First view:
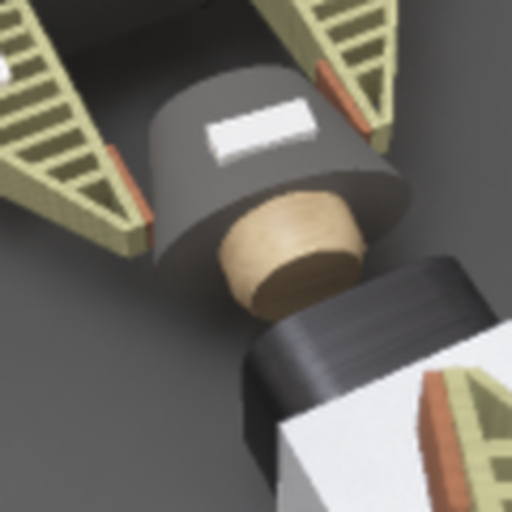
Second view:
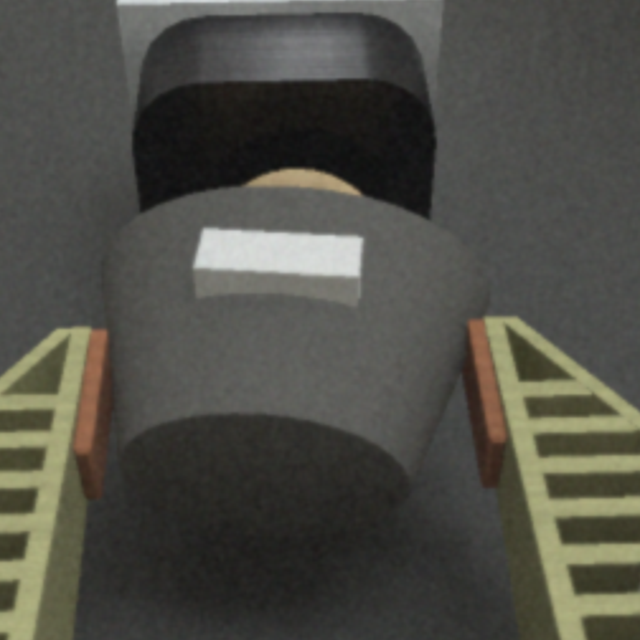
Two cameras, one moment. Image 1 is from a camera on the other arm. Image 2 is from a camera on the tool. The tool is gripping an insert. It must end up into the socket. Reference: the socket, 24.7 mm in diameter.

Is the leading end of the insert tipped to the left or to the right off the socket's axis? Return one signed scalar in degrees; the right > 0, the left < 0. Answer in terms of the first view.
-7
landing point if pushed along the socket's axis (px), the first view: (340, 341)
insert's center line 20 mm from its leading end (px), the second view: (284, 341)
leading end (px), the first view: (306, 286)
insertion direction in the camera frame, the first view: [0.43, 0.80, -0.42]
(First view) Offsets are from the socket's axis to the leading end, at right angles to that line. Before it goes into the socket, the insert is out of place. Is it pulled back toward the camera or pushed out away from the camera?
Pulled back
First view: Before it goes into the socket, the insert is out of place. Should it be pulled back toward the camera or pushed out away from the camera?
Pushed out
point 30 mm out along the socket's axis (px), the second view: (306, 354)
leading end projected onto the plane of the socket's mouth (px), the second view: (299, 178)
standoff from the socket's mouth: 12.1 mm
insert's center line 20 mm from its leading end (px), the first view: (266, 196)
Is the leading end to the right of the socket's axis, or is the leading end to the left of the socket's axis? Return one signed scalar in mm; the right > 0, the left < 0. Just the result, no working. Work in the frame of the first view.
1.3
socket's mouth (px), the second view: (300, 202)
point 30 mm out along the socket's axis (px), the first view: (258, 223)
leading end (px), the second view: (301, 234)
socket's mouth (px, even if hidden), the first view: (338, 354)
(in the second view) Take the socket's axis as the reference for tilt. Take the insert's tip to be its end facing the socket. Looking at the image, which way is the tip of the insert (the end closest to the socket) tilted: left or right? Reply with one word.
right
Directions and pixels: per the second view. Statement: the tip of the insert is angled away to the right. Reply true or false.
true
